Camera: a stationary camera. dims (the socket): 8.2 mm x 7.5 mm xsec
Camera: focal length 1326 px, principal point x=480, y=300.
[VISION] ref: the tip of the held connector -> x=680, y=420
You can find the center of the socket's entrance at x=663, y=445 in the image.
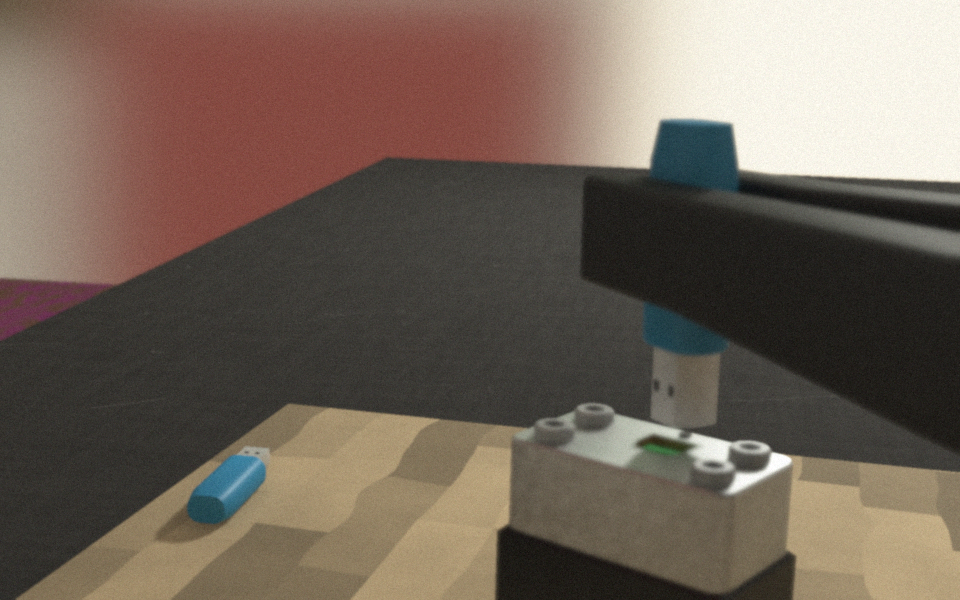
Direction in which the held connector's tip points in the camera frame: [-0.02, 0.98, 0.22]
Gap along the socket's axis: 3.3 mm
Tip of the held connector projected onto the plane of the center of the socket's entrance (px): x=679, y=441
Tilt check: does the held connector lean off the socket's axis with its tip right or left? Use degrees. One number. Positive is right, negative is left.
0.5
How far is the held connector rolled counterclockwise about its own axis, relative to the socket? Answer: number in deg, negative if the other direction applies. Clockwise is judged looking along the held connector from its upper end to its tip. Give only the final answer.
-20.2
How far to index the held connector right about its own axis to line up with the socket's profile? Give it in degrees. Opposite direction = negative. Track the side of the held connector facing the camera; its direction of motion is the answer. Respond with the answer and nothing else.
20.2
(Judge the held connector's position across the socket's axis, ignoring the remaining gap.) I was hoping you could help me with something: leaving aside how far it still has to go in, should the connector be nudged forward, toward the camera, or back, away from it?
forward
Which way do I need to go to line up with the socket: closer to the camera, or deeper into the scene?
Closer to the camera.
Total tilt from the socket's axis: 0.5°
